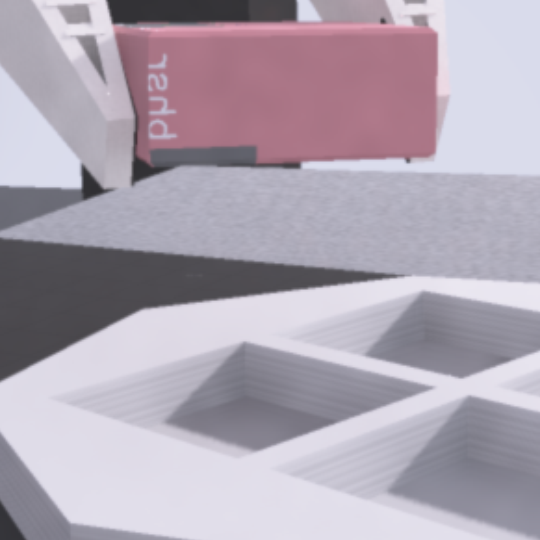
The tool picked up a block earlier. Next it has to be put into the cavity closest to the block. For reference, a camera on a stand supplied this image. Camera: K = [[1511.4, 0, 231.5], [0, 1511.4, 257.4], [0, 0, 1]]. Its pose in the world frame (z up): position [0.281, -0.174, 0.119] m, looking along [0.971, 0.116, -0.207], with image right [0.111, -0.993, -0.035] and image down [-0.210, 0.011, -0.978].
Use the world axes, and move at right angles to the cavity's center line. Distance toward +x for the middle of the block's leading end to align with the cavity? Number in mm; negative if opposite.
4.4
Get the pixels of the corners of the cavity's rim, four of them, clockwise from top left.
[46, 397], [244, 341], [437, 387], [237, 458]
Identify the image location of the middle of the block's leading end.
[257, 147]
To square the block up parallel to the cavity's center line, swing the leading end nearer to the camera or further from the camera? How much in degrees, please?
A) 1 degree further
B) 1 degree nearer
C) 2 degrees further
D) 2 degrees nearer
C
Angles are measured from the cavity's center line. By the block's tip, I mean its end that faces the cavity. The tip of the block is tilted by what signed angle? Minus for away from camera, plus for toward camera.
+2°
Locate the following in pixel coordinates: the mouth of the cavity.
[241, 392]
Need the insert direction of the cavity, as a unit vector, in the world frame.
[0.00, 0.00, -1.00]
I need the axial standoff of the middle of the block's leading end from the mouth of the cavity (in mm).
45.4 mm
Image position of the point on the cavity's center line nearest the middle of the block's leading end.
[232, 144]
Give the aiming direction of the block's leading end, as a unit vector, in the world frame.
[-0.03, 0.02, -1.00]
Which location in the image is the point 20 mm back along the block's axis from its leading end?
[257, 30]
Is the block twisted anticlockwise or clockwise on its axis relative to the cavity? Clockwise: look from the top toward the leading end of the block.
clockwise
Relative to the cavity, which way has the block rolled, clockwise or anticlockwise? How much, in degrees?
clockwise, 29 degrees
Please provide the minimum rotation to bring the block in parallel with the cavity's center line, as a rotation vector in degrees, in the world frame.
[-1, -2, 0]
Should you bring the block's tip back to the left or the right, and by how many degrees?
The right, 2°
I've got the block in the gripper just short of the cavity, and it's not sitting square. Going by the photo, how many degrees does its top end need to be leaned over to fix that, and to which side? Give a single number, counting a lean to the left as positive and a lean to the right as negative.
2°
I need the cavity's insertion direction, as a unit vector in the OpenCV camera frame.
[0.03, 0.98, 0.21]
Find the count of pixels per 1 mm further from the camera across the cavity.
1.6
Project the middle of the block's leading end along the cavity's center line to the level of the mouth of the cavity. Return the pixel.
[265, 400]
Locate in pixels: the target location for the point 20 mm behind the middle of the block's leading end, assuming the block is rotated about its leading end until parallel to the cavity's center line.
[253, 30]
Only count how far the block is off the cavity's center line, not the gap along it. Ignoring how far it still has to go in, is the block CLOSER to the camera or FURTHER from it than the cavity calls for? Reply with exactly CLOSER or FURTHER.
CLOSER
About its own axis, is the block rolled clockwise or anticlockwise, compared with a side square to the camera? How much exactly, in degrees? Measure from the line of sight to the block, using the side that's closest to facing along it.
anticlockwise, 15 degrees
